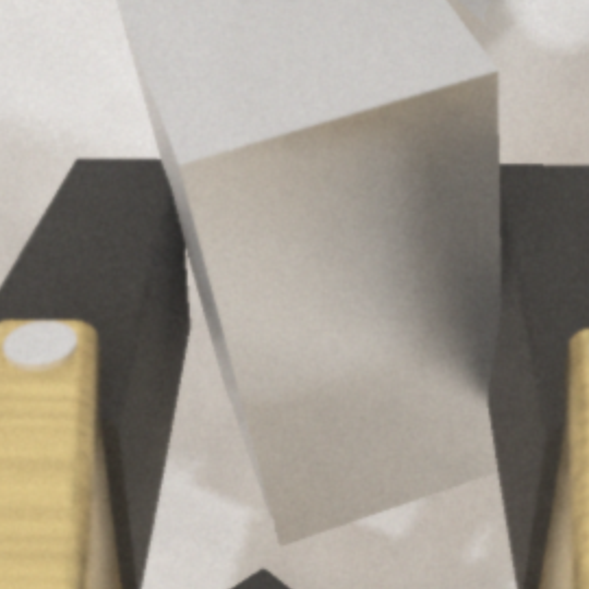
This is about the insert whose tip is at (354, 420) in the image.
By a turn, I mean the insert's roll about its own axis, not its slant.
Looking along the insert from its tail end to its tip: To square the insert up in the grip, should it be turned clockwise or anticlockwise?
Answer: Clockwise
